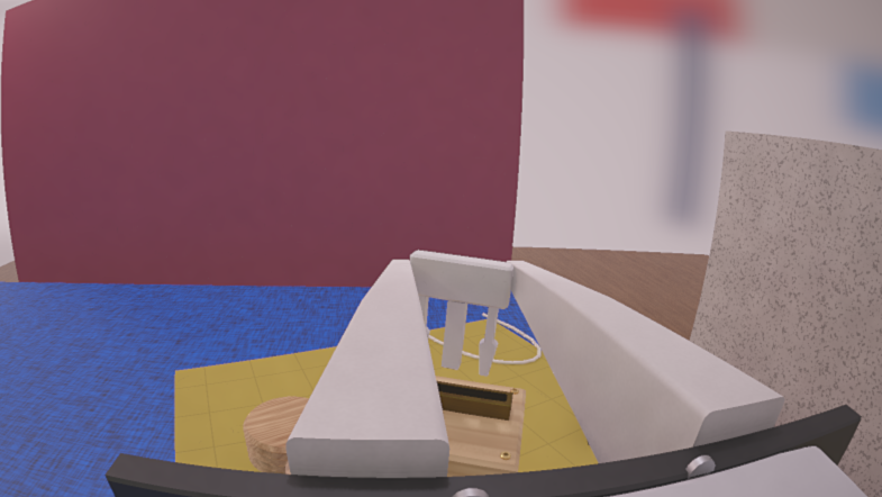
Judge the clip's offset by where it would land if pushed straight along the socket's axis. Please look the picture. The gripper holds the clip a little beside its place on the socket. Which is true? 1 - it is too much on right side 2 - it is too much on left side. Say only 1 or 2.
2

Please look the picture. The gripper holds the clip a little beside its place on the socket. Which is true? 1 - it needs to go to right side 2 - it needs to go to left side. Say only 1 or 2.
1

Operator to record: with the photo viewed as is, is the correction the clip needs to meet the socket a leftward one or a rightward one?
Rightward

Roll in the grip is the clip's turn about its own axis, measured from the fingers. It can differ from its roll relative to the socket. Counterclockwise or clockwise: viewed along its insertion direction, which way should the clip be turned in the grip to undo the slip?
It should be turned counterclockwise in the grip.

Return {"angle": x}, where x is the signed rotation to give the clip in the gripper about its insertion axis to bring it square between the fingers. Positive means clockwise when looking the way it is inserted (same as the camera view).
{"angle": -21}

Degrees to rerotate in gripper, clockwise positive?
-21°

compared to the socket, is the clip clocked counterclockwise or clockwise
clockwise

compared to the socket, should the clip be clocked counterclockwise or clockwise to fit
counterclockwise
